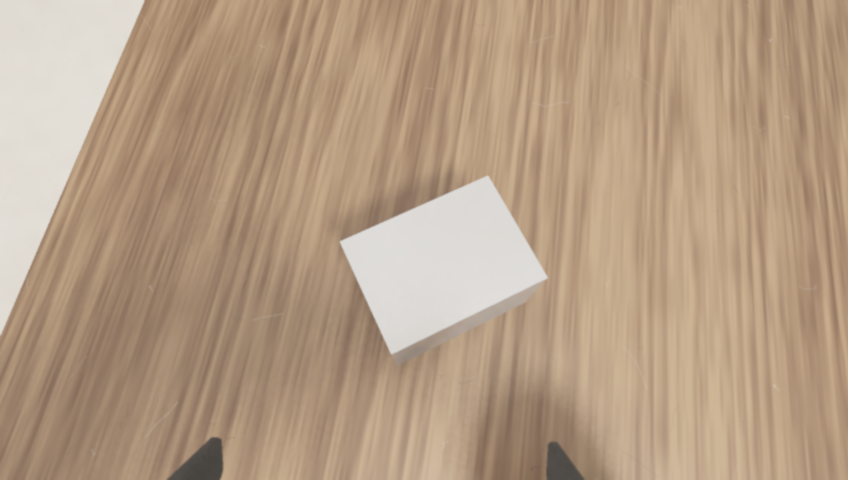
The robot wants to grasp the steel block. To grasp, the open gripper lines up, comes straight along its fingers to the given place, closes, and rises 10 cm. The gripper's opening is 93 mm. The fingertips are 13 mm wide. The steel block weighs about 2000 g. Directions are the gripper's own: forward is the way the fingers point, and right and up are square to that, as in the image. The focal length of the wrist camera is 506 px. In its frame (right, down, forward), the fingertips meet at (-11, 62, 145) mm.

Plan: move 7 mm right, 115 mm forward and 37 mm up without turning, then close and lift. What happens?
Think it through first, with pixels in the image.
Open fingertips: (323, 248) and (510, 250)
Their height above the table: 45 mm
Way in: a finger hits the steel block at (515, 267).
Answer: A finger hits the steel block on the way in.
